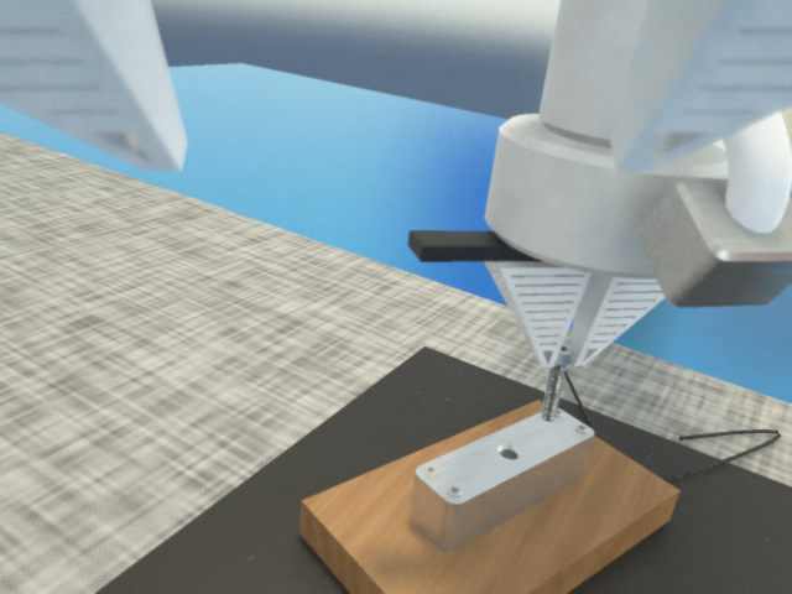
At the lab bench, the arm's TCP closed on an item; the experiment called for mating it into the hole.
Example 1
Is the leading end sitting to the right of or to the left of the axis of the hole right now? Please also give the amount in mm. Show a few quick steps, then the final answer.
Leading end at (547, 418), hole at (509, 451)
Gap along the axis ≈ 21.6 mm
Pushed straight in, it lands at (537, 461)
Its miss has a component of 29.4 px to the right
Scale that way ≈ 2.46 px/mm
Offset = 29.4 / 2.46 = 12.0 mm
Answer: right, 12.0 mm
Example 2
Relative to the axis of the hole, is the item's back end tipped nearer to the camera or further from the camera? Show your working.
If it were straight, the item would be seen about 58° from end-on
It's seen about 60° from end-on
Its back end leans 60 - 58 = 2° further from the camera, so its leading end points nearer to the camera
Answer: further
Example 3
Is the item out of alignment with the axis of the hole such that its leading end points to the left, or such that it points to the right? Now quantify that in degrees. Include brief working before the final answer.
Leading end at (547, 418)
30 mm back along its center line: (560, 351)
If it were straight, that would be at (563, 353)
The difference has a component of 2.6 px to the left
At about 2.68 px/mm, that's 2.6 / 2.68 = 1.0 mm
Its back end leans asin(1.0 / 30) = 2° that way, so its leading end points to the right
Answer: right, 2°
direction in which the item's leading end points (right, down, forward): [-0.09, 0.92, 0.37]
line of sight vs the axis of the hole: 55°
